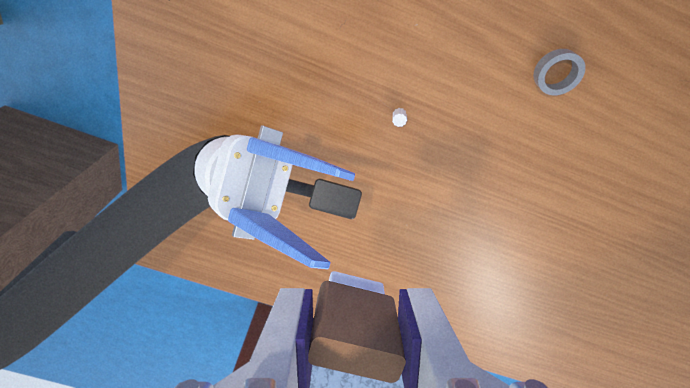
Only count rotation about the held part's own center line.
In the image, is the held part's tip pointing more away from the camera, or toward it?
away
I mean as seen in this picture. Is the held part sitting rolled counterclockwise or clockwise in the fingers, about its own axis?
clockwise
